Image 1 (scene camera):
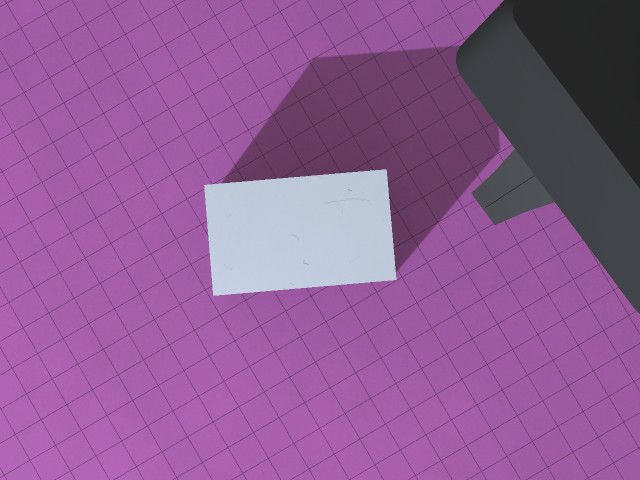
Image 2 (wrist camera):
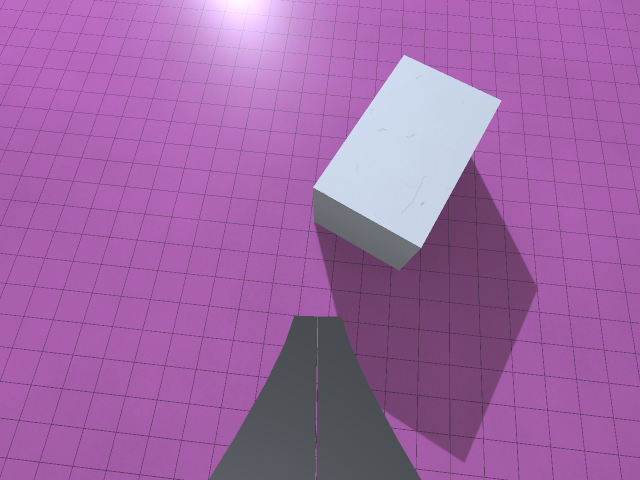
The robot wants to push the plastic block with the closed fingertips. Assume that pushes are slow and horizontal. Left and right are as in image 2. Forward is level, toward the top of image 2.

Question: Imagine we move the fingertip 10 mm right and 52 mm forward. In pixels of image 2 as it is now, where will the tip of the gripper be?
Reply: (350, 162)

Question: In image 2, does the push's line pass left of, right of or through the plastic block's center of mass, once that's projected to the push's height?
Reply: Left of it

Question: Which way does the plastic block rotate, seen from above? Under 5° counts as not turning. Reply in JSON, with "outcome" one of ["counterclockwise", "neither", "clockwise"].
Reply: {"outcome": "clockwise"}
